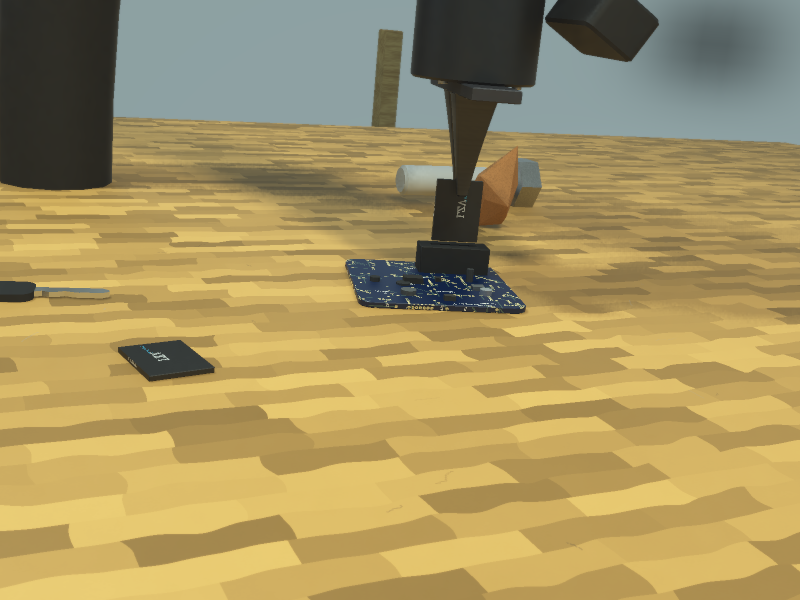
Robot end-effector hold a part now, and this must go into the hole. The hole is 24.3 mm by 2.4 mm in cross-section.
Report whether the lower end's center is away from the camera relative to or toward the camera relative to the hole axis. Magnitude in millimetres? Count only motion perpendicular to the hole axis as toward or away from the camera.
Unclear from this view: somewhere between 3 mm toward and 8 mm away. A closer look or another angle would help.
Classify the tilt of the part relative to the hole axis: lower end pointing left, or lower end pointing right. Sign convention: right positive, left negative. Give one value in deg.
0
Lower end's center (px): (454, 241)
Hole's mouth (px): (453, 244)
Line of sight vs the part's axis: 78°
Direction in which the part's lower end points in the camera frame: [-0.09, 0.96, 0.27]
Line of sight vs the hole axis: 78°
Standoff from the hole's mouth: 2 mm
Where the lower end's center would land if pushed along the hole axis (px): (453, 244)
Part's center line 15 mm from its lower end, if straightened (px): (456, 212)
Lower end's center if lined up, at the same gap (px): (454, 241)
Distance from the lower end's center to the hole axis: 0 mm
